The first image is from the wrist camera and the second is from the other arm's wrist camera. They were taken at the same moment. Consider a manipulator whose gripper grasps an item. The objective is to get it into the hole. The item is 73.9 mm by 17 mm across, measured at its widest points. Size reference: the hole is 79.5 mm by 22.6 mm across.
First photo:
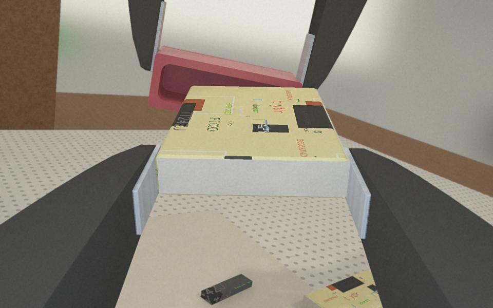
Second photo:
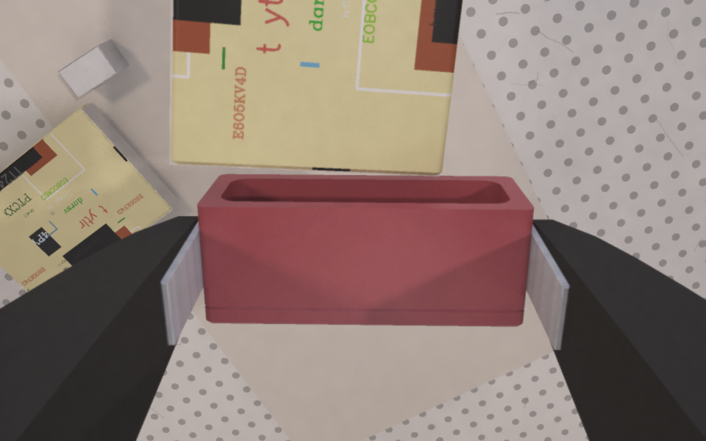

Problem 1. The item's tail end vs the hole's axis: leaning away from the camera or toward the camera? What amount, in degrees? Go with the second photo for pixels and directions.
Away, 3.3 degrees
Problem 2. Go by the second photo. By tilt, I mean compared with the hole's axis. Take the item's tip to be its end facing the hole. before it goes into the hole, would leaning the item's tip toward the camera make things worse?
yes
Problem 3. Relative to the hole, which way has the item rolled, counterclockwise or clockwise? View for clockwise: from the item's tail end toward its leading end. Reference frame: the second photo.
Counterclockwise
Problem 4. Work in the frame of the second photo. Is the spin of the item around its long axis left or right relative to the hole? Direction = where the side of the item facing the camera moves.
Right
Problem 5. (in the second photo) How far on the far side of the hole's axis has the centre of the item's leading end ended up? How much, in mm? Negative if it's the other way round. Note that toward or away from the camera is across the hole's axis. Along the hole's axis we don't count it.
-0.6
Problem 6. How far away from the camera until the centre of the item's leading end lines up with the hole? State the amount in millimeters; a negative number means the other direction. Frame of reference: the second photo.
0.6
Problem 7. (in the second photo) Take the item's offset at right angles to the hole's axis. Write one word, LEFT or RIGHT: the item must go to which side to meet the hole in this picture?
RIGHT
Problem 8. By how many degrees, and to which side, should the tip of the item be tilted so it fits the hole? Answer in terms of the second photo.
4.7° to the right
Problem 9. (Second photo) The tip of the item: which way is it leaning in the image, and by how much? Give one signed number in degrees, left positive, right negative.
4.7°
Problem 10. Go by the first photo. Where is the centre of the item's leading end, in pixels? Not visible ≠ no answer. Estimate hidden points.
[252, 100]
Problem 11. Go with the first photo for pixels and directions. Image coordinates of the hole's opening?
[225, 94]
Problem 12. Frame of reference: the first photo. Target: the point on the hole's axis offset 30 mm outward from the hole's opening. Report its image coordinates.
[227, 107]
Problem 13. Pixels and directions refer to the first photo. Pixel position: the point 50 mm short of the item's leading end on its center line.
[252, 129]
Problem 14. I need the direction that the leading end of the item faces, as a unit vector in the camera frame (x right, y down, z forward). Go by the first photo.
[0.01, -0.38, 0.92]
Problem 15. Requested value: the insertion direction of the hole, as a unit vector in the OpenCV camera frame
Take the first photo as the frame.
[-0.08, -0.34, 0.94]
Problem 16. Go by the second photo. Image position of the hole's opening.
[365, 190]
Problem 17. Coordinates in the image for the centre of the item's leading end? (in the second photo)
[308, 165]
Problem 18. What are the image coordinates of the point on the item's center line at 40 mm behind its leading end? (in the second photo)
[318, 15]
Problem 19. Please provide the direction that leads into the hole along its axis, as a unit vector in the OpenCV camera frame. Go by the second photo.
[0.00, 0.95, 0.33]
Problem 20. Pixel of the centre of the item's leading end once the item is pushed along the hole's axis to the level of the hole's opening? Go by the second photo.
[308, 191]
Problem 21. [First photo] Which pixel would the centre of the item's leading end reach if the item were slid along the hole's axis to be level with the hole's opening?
[251, 97]
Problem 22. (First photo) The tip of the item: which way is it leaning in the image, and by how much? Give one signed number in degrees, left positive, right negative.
-5.2°
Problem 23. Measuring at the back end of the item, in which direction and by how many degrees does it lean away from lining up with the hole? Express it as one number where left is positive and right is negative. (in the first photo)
+5.2°
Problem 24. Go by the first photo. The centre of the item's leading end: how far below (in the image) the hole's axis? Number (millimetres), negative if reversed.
2.1
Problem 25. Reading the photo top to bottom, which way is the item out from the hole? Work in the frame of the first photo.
Toward the bottom
